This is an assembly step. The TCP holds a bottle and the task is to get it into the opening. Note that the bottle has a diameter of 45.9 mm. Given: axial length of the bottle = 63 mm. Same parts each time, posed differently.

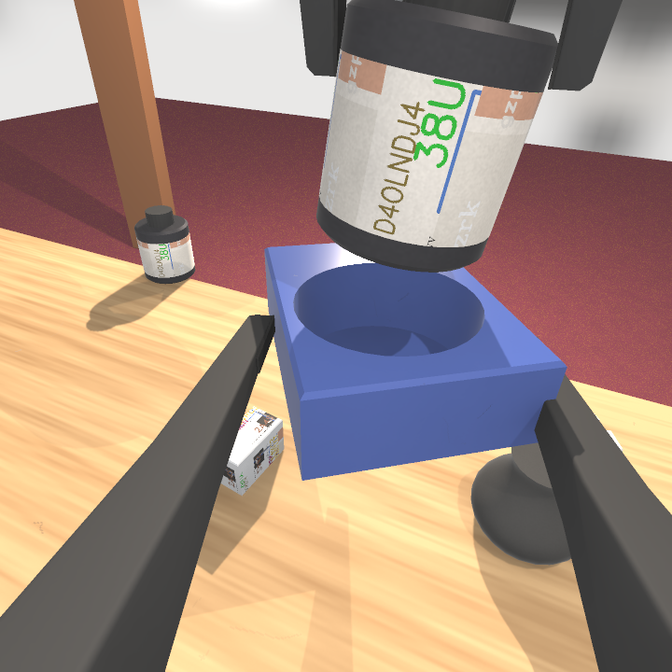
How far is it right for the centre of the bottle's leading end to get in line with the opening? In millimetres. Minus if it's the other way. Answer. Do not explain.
-1.1
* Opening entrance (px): (387, 301)

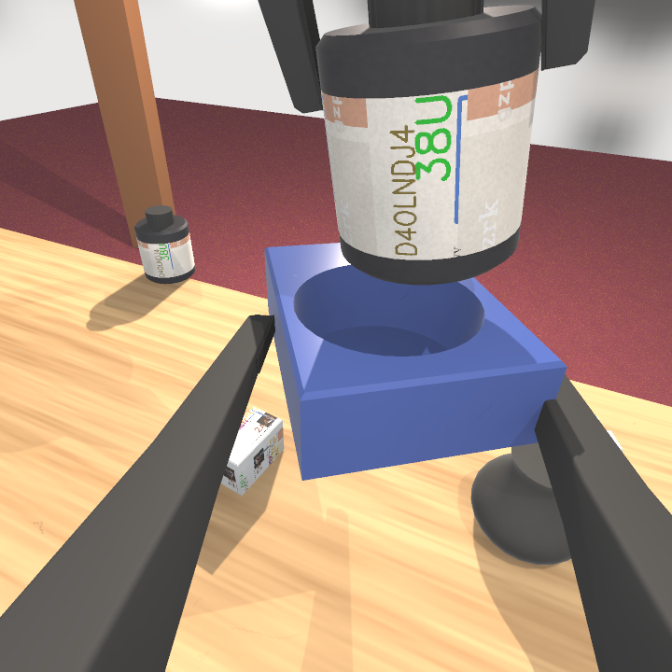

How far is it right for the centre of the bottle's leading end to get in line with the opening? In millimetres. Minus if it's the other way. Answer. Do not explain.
-8.5
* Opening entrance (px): (387, 301)
